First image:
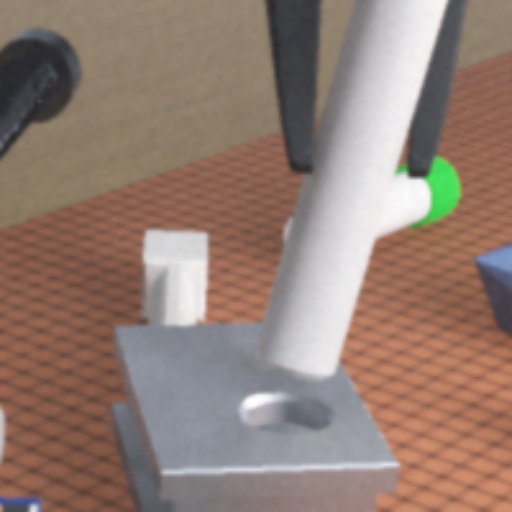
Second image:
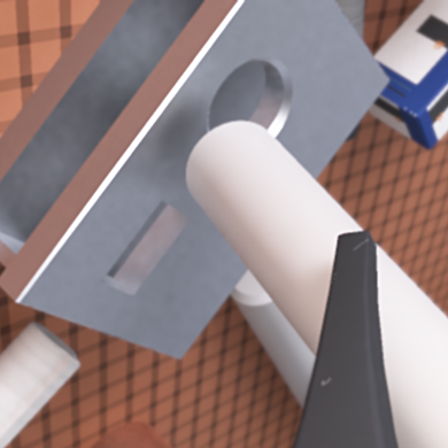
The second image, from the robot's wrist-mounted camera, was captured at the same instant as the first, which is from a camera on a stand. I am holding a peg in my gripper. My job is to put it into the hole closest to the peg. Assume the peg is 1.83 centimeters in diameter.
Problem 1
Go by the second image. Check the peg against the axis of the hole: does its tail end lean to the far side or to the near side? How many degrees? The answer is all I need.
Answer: near side, 15°
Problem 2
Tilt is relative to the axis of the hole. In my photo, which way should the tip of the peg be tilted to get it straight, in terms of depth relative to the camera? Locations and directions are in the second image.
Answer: Toward the camera
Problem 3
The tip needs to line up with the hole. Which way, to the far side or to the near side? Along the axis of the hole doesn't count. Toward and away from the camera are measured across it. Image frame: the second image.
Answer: far side
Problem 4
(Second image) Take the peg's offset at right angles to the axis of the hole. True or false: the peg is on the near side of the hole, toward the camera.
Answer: True
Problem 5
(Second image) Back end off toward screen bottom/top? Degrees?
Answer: Toward screen bottom, 7°
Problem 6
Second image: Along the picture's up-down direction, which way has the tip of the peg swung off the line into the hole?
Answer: Upward
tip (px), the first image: (291, 369)
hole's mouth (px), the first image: (286, 413)
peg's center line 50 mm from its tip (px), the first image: (357, 147)
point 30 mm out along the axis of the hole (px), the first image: (297, 283)
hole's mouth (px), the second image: (251, 109)
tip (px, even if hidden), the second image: (229, 162)
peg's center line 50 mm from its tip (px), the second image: (365, 321)
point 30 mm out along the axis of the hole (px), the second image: (363, 186)
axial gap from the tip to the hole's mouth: 5.6 mm
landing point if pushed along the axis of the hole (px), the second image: (209, 148)
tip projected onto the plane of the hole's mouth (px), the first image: (289, 392)
